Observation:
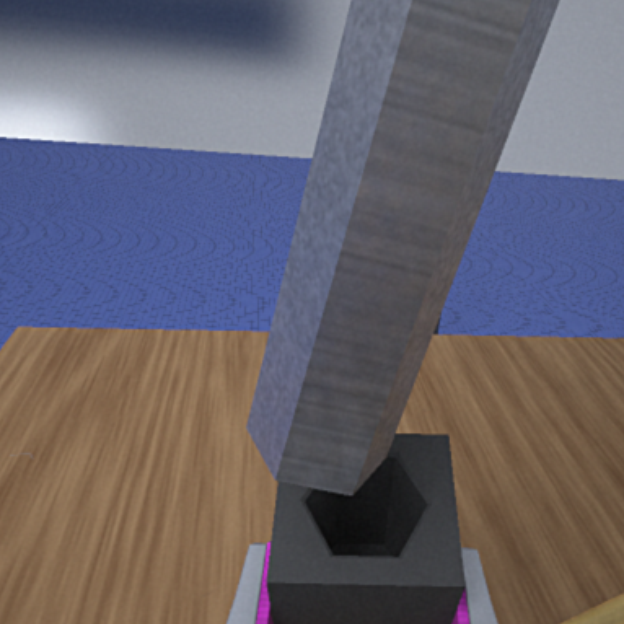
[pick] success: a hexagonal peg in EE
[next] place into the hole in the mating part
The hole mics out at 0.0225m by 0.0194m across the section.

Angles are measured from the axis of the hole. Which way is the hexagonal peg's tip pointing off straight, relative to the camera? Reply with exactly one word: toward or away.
toward
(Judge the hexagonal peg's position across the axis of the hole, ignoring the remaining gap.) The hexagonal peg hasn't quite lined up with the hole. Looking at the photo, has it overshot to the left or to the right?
It has overshot to the left.
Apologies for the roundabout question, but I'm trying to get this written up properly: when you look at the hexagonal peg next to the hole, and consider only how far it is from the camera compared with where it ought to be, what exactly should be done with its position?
Move it farther from the camera
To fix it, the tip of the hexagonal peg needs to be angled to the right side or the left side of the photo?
It needs to be angled to the right side.
